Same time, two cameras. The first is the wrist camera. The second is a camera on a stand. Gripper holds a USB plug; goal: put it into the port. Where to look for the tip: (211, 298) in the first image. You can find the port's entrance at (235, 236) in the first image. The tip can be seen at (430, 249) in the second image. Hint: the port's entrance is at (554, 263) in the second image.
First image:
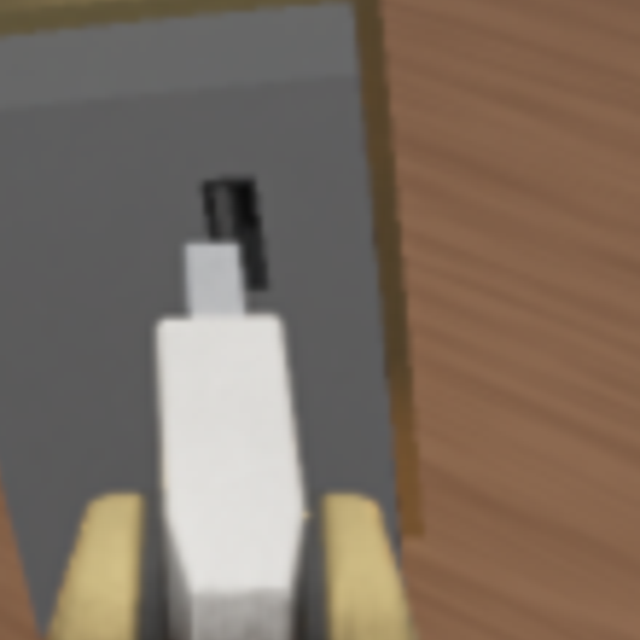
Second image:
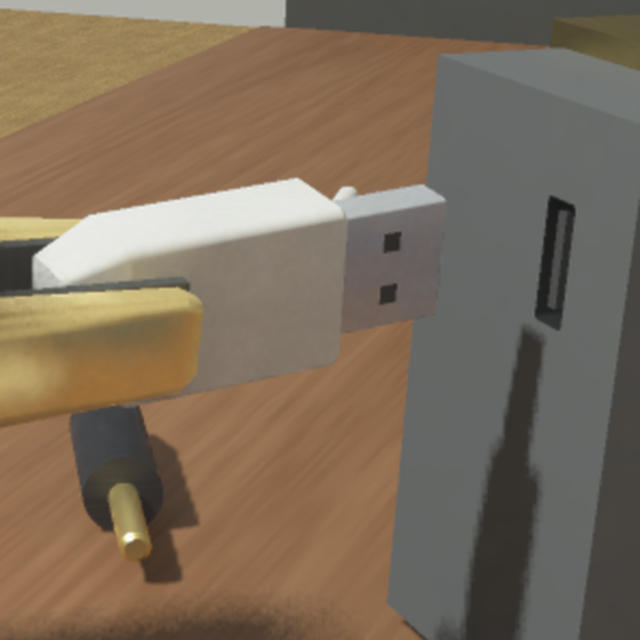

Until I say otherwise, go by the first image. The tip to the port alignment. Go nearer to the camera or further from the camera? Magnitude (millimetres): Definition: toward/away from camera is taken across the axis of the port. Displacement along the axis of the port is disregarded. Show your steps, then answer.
The first image: tip at (211, 298), port at (235, 236)
The second image: tip at (430, 249), port at (554, 263)
Let g be the gap along the axis, d the offset away from the first image's camera, and s the offset to the right in the first image
s ≈ -1.9 mm
In the first image it looks 5.4 mm out along the axis: 0.53 g + 0.85 d + 0.01 s = 5.4
In the second image it looks 11.4 mm out along the axis: 0.86 g + 0.23 d - 0.46 s = 11.4
Solving: g = 12.6 mm, d = -1.5 mm
Answer: 1.5 mm further
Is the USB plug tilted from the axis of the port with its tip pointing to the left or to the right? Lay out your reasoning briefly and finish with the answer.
Tip at (211, 298)
30 mm back along its center line: (232, 545)
If it were straight, that would be at (199, 524)
The difference has a component of 33.2 px to the right
At about 13.4 px/mm, that's 33.2 / 13.4 = 2.5 mm
Its tail end leans asin(2.5 / 30) = 5° that way, so its tip points to the left
Answer: left
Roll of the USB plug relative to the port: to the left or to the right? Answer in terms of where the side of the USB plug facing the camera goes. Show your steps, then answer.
Across its tip, its midline runs from (185, 299) to (237, 297)
Matched to the port, that would run from (185, 301) to (237, 294)
So it's rolled about 7° to the right
Answer: right
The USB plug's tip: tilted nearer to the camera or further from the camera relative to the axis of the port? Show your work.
If it were straight, the USB plug would be seen about 34° from end-on
It's seen about 38° from end-on
Its tail end leans 38 - 34 = 4° further from the camera, so its tip points nearer to the camera
Answer: nearer
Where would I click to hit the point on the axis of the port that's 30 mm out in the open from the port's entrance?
(228, 436)
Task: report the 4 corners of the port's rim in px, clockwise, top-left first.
(200, 180), (255, 175), (270, 289), (217, 294)
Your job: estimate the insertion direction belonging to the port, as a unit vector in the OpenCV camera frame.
[0.02, -0.67, 0.74]
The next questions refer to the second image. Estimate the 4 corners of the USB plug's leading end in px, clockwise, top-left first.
(423, 183), (448, 198), (437, 315), (413, 298)
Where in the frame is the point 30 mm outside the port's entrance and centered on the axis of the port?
(270, 286)
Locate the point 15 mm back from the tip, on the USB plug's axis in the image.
(291, 276)
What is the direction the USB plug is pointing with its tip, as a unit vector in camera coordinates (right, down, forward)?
[0.94, -0.22, 0.27]
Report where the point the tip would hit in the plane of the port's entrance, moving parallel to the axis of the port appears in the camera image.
(548, 240)
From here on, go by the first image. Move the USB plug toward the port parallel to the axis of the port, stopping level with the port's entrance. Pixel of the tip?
(215, 220)
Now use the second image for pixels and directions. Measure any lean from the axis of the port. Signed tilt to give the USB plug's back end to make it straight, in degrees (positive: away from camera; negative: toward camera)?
+3°
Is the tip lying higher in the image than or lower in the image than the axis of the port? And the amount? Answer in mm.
2.2 mm higher
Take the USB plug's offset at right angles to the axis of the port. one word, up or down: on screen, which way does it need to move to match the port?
down
